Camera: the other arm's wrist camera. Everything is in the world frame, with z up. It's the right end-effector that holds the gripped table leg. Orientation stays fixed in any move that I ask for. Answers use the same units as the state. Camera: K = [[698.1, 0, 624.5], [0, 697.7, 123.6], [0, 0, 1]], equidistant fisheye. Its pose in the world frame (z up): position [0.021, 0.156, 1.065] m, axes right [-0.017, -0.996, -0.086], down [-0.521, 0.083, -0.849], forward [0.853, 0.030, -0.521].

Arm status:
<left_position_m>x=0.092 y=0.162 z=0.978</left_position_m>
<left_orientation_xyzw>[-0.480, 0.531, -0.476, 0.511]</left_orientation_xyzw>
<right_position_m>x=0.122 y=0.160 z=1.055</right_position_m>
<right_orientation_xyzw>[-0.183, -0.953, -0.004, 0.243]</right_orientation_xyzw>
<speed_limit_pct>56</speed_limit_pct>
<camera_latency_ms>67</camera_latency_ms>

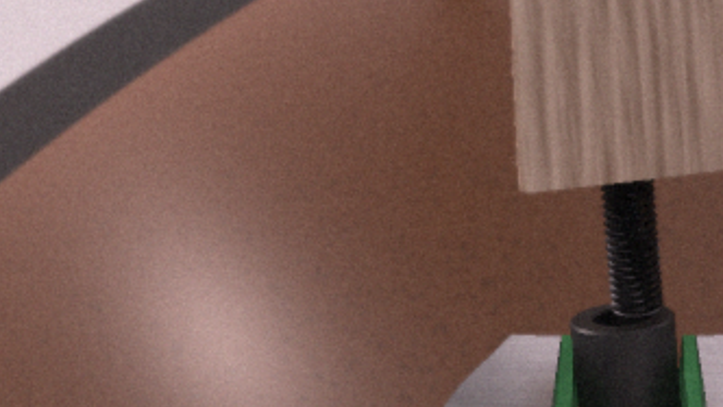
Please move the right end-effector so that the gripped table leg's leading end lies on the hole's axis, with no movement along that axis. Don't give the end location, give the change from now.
x=-0.001 y=0.002 z=0.001
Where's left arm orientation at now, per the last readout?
[-0.480, 0.531, -0.476, 0.511]
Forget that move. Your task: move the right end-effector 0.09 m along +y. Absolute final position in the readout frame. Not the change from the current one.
x=0.122 y=0.250 z=1.055
